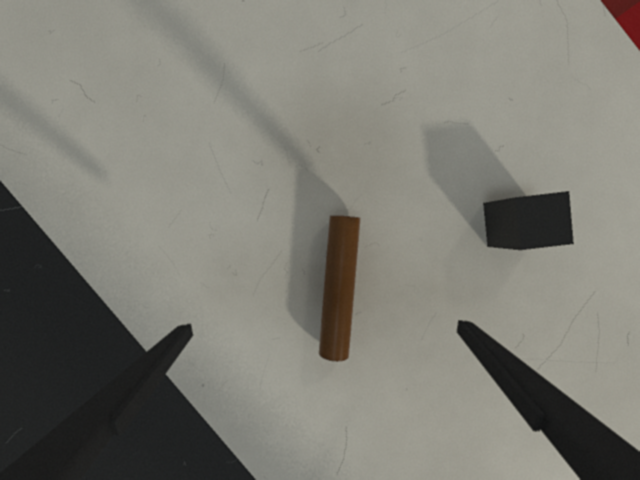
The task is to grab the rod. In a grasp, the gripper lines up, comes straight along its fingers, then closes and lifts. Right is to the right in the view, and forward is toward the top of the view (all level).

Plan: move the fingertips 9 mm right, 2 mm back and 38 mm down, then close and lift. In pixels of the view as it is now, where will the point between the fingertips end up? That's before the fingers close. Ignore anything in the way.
[341, 305]

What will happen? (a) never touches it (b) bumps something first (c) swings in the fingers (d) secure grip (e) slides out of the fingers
d

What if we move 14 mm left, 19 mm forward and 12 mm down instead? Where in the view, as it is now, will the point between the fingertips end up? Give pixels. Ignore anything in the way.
[292, 274]

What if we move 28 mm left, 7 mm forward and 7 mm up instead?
[248, 314]
